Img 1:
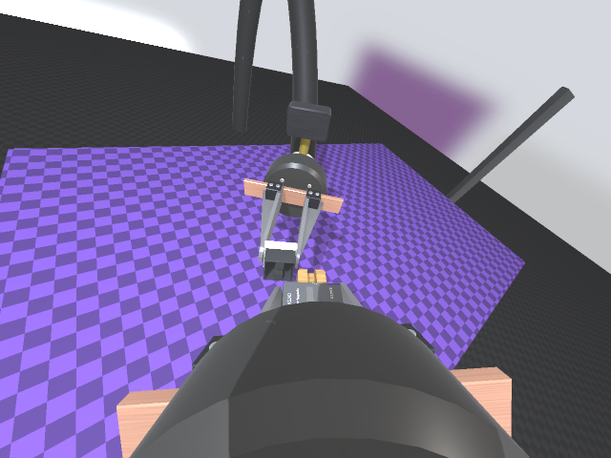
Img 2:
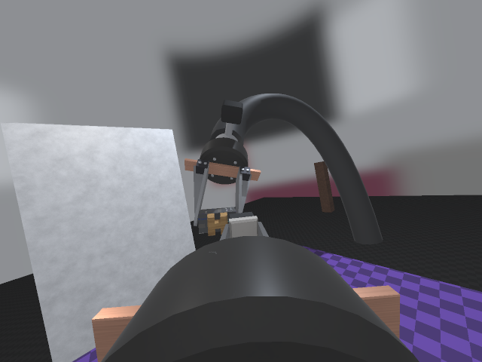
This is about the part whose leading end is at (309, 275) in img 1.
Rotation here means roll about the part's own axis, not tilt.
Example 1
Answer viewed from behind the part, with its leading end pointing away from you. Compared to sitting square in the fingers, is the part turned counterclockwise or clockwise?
Clockwise
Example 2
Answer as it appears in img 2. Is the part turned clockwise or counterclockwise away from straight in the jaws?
Counterclockwise
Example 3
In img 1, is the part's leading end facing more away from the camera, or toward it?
Away
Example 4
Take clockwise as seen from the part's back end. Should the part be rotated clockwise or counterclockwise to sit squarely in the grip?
Counterclockwise
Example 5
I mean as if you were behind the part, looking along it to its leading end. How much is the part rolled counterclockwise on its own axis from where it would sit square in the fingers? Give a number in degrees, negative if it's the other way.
-11
